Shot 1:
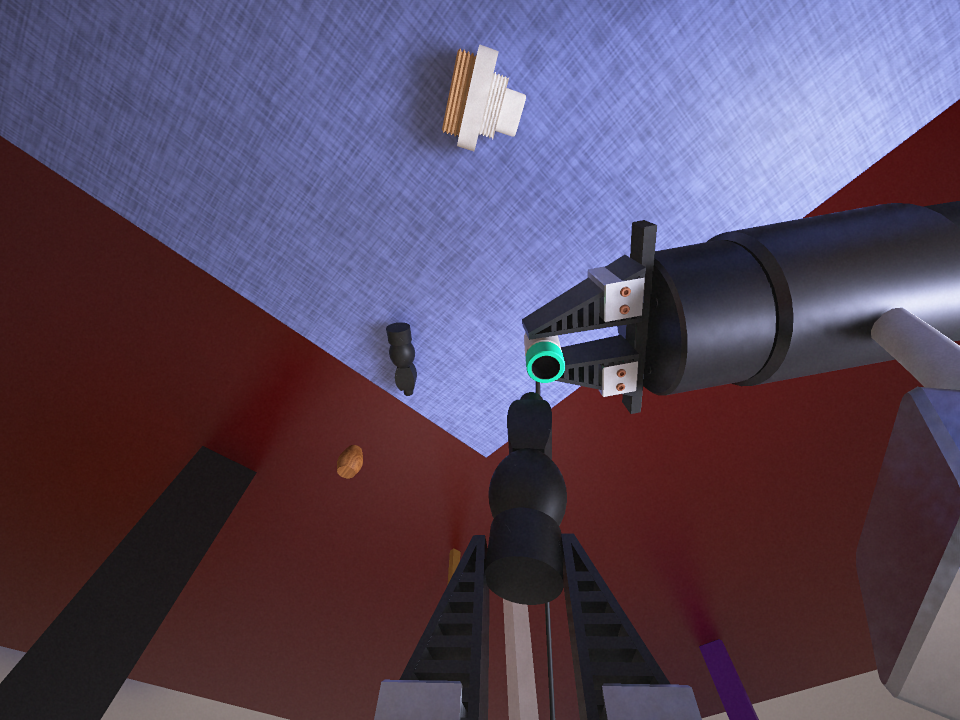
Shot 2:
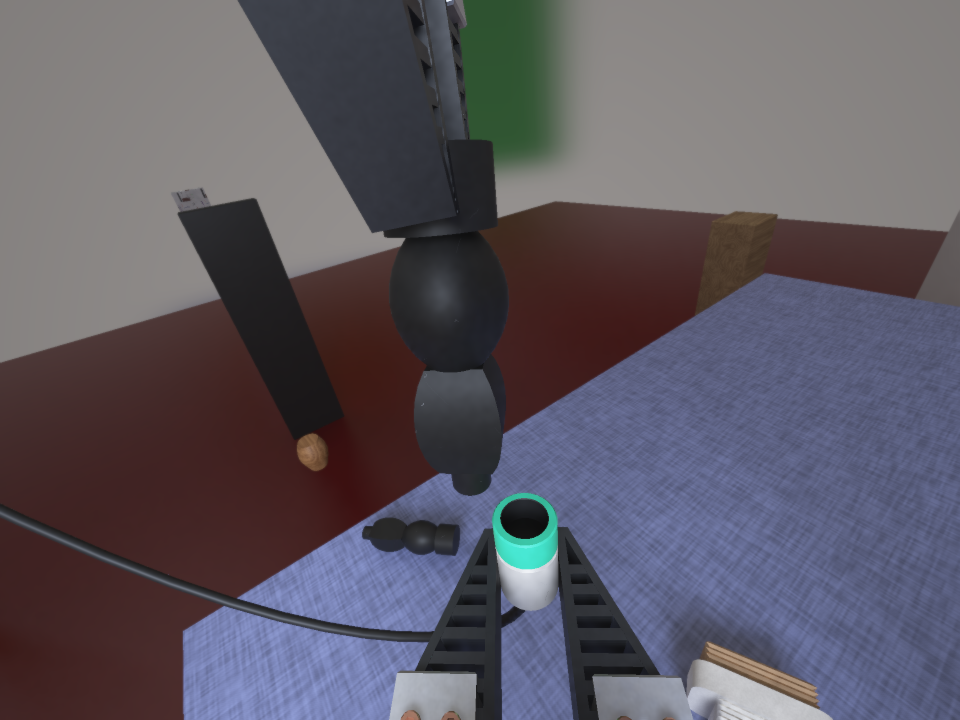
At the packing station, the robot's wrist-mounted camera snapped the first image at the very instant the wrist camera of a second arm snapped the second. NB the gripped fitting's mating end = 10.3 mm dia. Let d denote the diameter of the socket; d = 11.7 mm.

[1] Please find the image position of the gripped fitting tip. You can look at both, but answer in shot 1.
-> (531, 401)
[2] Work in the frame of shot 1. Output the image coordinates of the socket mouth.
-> (545, 367)
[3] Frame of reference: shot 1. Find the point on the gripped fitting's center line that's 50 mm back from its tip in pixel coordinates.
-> (527, 495)
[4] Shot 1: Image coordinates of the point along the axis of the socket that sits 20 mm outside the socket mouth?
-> (550, 396)
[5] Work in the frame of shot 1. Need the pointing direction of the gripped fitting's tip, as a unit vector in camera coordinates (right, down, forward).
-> [0.14, -0.52, 0.84]
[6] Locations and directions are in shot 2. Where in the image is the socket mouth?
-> (524, 517)
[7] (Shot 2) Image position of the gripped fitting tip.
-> (472, 482)
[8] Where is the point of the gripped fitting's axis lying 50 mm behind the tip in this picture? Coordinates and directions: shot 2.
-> (449, 296)
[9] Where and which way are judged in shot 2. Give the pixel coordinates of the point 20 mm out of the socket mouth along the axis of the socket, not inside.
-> (519, 457)
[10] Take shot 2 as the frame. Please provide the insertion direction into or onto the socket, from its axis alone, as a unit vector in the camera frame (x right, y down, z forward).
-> [0.11, 0.87, 0.48]
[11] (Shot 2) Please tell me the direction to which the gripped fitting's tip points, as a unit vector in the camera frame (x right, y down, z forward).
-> [0.09, 0.91, 0.40]
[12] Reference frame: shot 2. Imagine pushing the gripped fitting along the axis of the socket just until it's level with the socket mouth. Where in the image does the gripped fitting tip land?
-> (474, 495)
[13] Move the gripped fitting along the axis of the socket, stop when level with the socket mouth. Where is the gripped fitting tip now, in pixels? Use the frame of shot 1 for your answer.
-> (530, 394)
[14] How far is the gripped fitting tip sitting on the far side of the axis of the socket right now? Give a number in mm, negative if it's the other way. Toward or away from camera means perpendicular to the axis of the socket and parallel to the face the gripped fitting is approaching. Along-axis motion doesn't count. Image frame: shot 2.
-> 9
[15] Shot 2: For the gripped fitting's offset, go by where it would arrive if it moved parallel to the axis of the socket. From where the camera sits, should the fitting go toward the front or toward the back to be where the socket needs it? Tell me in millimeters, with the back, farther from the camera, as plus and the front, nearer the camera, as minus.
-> -9 mm
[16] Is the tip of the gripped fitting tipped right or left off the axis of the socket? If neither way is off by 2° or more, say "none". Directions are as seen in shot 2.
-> none
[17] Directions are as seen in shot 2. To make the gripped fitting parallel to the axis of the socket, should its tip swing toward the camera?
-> no
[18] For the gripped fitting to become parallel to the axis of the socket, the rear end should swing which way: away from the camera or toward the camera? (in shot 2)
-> toward
